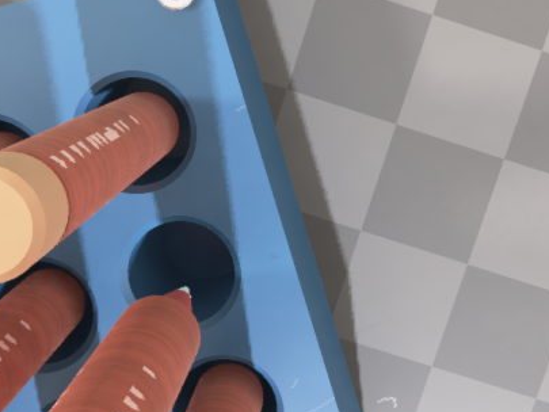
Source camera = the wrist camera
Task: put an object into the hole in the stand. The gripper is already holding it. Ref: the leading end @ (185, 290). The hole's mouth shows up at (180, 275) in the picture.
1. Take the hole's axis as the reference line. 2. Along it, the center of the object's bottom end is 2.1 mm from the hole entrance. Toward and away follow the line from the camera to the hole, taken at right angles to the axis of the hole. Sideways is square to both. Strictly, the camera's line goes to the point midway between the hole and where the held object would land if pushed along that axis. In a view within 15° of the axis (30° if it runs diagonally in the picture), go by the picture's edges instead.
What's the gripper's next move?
It's lined up and straight, so slide it straight in.
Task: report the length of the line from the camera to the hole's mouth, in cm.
17.0 cm
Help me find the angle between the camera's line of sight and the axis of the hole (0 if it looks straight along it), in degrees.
19.5
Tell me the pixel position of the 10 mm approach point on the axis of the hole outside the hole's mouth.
(168, 293)
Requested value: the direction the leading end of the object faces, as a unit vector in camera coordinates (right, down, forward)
[0.00, -0.13, 0.99]
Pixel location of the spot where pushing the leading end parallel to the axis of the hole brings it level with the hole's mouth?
(187, 286)
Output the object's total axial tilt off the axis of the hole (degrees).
0.2
